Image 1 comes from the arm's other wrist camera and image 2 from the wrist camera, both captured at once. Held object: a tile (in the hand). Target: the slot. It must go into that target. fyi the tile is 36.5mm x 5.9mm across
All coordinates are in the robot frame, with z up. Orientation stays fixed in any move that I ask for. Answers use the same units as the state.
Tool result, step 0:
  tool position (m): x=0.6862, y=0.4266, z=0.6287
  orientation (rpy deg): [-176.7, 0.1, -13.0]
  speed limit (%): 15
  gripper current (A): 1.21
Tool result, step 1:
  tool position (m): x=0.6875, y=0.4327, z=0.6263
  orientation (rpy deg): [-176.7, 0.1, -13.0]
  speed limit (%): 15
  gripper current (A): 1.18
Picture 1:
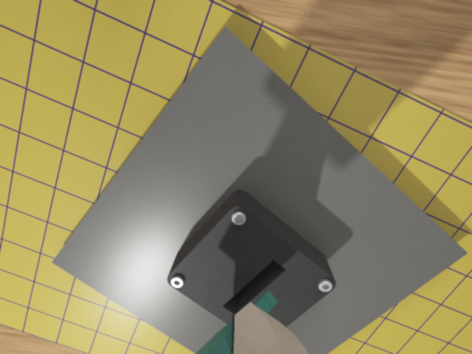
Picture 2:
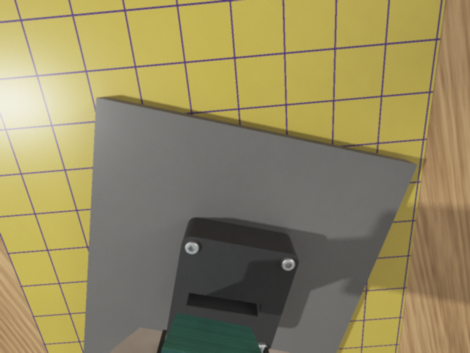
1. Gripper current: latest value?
1.18 A
